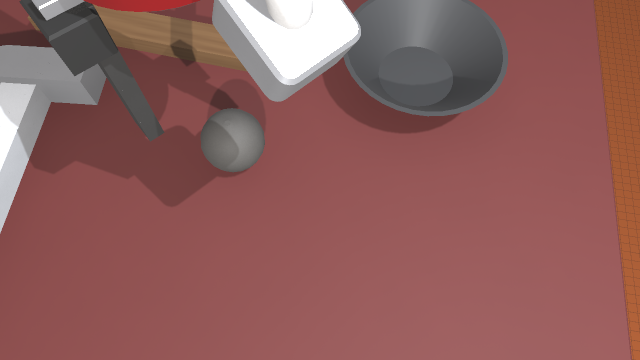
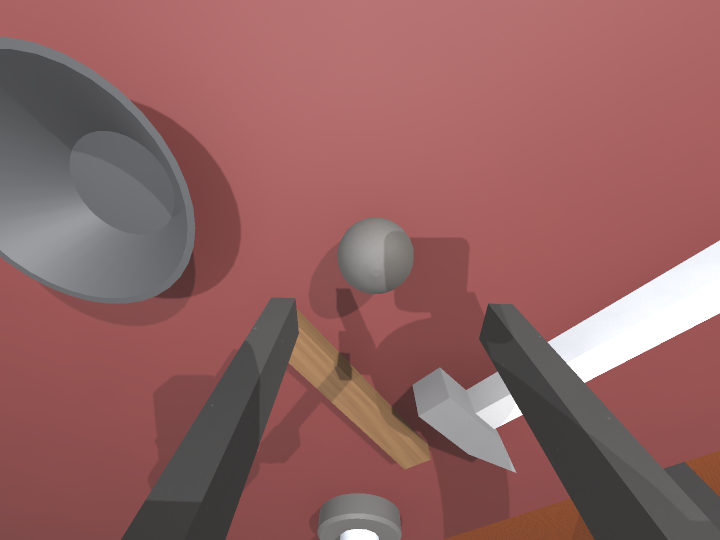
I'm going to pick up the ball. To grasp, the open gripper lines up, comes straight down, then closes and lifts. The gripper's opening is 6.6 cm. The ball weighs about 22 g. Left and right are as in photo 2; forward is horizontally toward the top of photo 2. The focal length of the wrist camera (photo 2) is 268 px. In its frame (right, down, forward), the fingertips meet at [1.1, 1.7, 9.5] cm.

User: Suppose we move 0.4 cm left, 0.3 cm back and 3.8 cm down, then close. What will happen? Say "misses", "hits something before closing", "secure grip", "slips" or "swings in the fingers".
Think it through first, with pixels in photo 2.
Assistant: Open fingertips: [308, 275] and [442, 279]
Their height above the table: 3.8 cm
Way in: clear.
The fingers overlap it by 0.3 cm from their tips.
They meet a corner or a slope.
That's too steep for friction to hold.
Answer: slips
